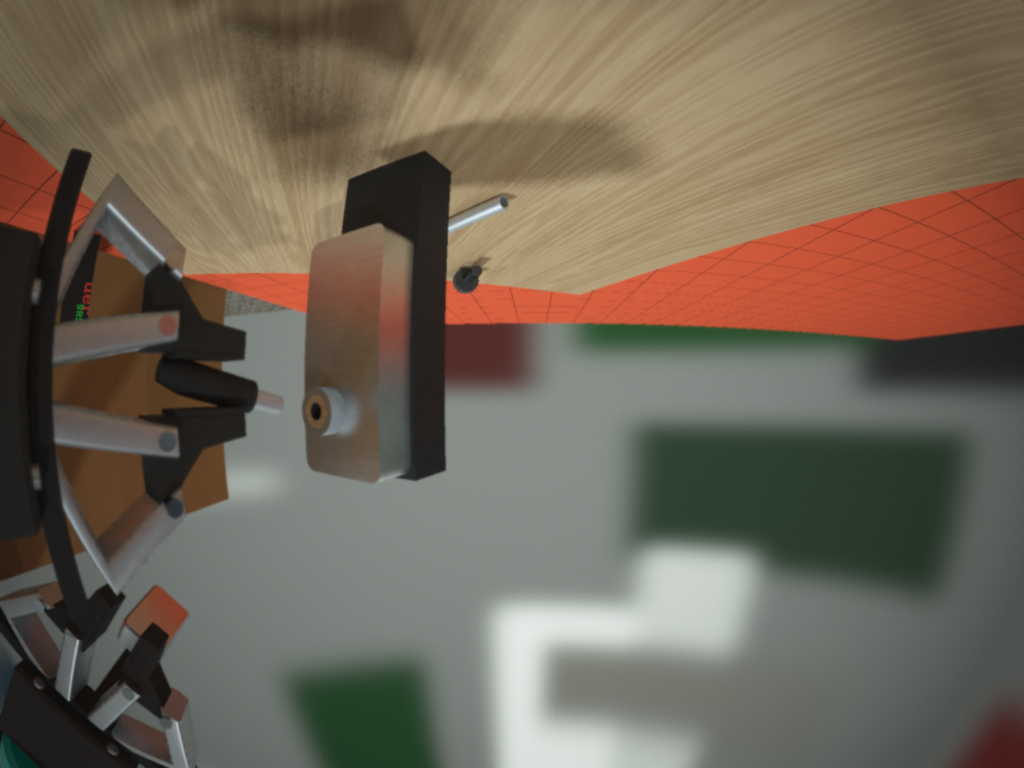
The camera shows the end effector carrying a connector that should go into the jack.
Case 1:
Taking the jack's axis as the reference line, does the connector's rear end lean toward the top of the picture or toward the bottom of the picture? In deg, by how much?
up, 14°
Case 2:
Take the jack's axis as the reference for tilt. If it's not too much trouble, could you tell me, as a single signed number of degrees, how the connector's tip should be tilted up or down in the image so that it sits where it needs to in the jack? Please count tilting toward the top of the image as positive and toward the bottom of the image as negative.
+14°
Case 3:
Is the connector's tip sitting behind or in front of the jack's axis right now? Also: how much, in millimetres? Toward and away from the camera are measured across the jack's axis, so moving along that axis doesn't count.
in front, 1.7 mm
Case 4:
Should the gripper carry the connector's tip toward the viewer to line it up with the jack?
no
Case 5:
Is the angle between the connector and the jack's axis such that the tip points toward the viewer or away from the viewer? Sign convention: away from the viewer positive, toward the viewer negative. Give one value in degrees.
-1
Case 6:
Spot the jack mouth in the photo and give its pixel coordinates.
(316, 411)
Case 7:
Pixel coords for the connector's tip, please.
(280, 405)
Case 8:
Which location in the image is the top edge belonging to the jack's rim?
(315, 402)
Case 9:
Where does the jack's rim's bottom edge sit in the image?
(316, 420)
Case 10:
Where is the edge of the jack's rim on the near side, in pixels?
(321, 411)
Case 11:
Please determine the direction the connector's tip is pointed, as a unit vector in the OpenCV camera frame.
[0.41, 0.24, 0.88]
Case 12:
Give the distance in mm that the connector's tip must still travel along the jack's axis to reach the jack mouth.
15.3 mm
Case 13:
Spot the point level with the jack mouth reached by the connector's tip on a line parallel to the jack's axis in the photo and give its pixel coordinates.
(318, 403)
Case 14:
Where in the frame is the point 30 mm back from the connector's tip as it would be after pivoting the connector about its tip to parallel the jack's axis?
(189, 409)
